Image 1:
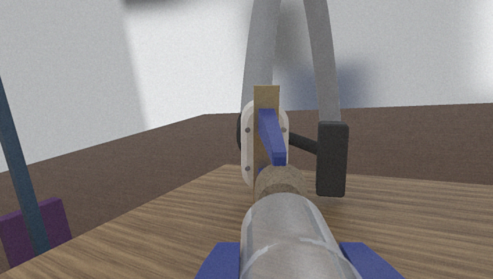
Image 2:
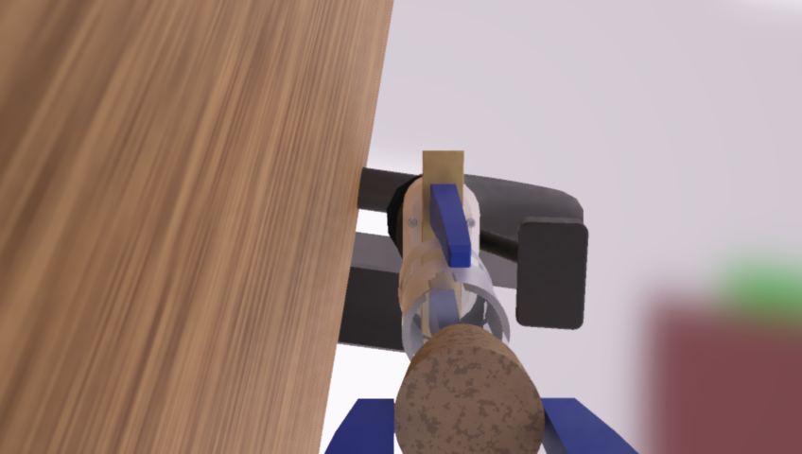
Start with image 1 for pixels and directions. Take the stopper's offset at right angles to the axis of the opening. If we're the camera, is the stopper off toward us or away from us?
away from us

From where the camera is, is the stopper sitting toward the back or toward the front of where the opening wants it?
back

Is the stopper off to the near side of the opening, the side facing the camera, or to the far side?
far

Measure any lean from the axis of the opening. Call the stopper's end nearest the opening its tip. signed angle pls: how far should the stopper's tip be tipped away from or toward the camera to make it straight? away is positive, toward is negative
+6°

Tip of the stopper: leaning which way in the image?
Left

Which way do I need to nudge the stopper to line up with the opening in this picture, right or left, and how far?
Left, 1.7 mm

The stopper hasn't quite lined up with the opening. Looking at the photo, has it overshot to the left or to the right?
It has overshot to the right.
